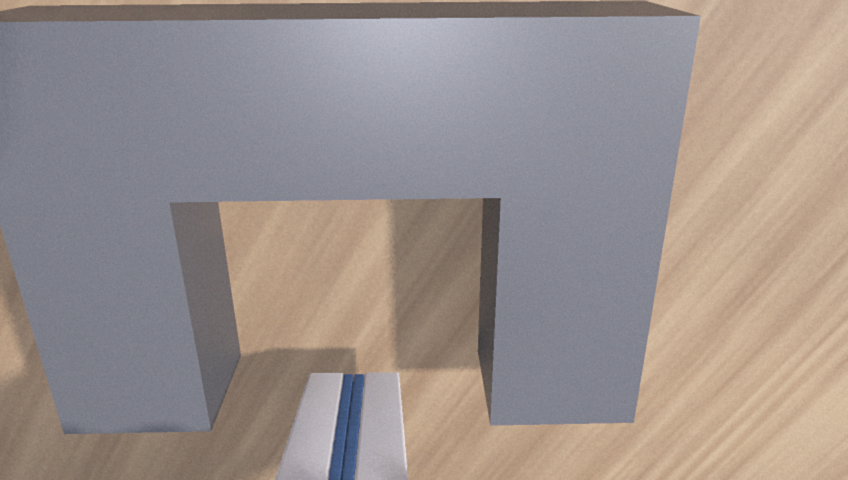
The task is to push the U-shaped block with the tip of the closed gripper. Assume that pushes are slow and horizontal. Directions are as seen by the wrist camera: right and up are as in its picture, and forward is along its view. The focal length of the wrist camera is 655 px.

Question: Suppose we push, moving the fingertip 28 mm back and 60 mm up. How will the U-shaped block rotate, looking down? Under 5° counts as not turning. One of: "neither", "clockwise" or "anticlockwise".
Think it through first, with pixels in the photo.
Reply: The push goes from (355, 413) to (334, 49).
In the photo, it goes mostly up.
The center of mass is at (343, 192).
The push's line passes through the center of mass.
Pushing up, through the center of mass, slides it with almost no turn.
Answer: neither
